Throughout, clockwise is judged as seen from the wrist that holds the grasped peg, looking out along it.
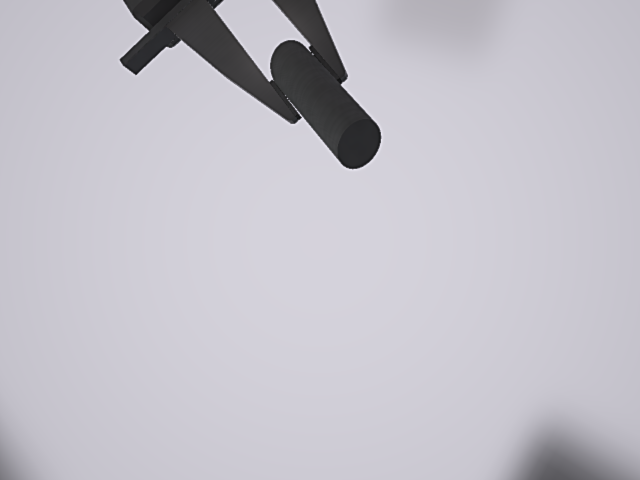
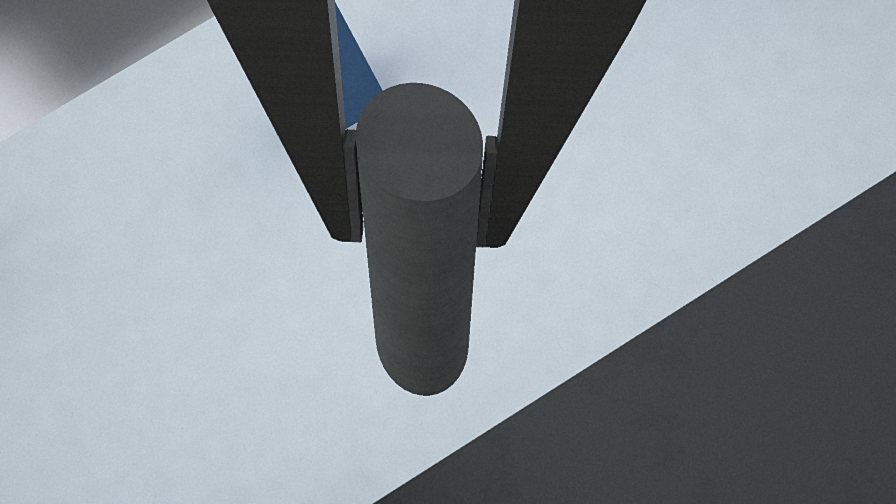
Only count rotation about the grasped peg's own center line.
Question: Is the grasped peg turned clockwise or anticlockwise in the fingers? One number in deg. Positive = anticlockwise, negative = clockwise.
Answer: +8

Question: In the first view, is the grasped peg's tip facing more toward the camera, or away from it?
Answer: Toward

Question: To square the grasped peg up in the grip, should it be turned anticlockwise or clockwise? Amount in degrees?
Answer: 8° clockwise
